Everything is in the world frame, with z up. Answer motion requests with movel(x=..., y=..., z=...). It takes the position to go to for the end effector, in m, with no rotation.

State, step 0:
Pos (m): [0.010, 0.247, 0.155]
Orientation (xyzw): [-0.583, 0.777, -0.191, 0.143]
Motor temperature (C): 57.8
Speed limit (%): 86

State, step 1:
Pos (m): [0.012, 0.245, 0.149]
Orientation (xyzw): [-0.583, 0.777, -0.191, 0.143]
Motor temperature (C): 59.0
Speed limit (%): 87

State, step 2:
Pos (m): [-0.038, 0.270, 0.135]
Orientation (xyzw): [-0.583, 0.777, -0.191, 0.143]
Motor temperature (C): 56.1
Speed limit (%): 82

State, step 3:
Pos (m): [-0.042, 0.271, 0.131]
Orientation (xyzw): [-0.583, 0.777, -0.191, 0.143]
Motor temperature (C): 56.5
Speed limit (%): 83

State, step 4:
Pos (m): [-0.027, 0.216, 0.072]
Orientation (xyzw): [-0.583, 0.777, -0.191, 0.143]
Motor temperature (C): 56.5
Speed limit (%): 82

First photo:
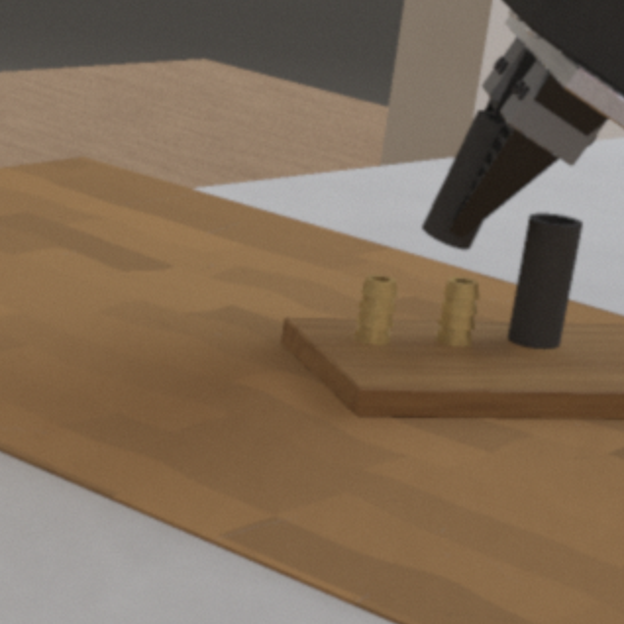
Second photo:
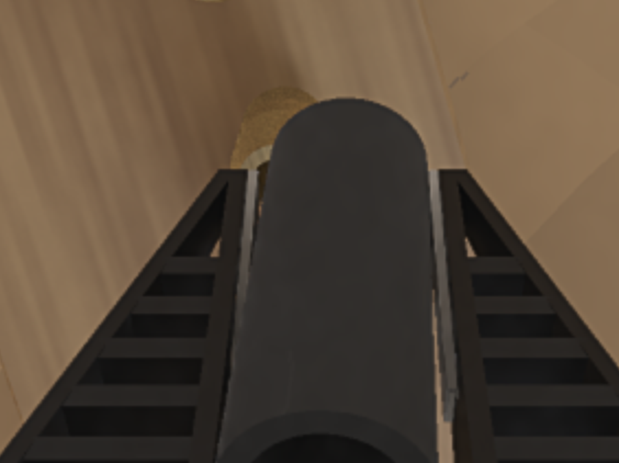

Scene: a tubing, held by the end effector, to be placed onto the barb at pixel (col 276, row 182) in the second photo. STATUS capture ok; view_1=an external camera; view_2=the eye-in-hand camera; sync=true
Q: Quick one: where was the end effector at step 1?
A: [0.012, 0.245, 0.149]

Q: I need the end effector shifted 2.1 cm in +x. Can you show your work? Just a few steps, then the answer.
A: Now at [-0.027, 0.216, 0.072]
Move by [0.021, 0.000, 0.000]
x: -0.027 + 0.021 = -0.006
y: 0.216 + 0.000 = 0.216
z: 0.072 + 0.000 = 0.072
=> movel(x=-0.006, y=0.216, z=0.072)
